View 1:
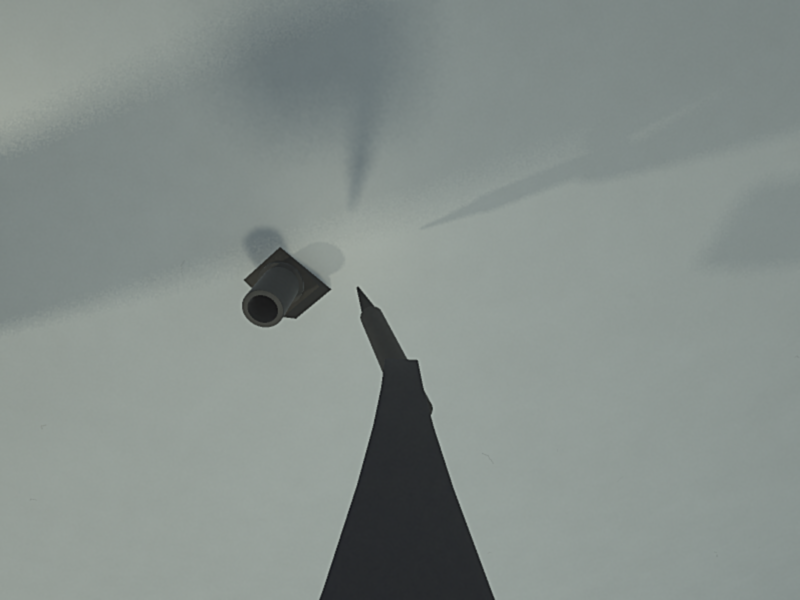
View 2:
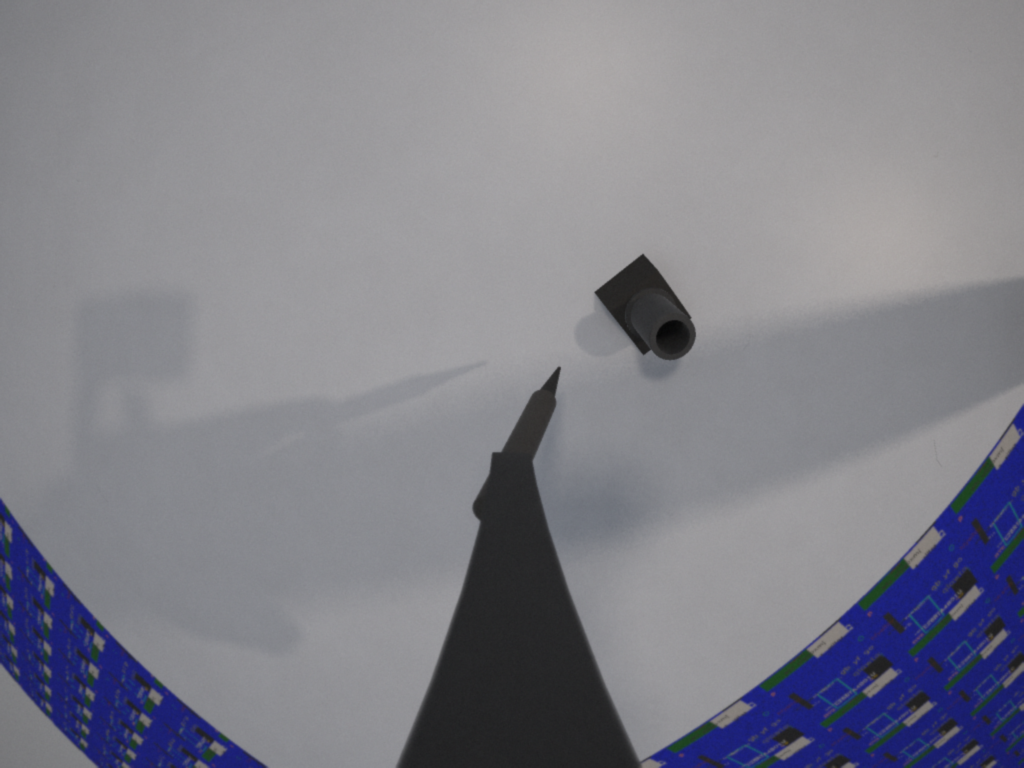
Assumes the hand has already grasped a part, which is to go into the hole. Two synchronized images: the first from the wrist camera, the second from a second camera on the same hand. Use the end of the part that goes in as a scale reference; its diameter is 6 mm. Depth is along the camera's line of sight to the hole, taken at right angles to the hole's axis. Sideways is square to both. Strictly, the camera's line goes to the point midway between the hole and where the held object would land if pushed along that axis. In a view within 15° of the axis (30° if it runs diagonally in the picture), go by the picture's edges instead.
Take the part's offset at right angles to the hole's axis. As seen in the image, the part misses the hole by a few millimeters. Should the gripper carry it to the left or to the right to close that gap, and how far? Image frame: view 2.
To the right, 40 mm
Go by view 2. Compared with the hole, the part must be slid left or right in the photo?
Right
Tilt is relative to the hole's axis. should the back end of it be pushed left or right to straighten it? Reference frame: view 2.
right
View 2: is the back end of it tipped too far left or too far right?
left
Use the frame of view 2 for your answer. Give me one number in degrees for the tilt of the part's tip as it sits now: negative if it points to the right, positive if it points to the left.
-14°
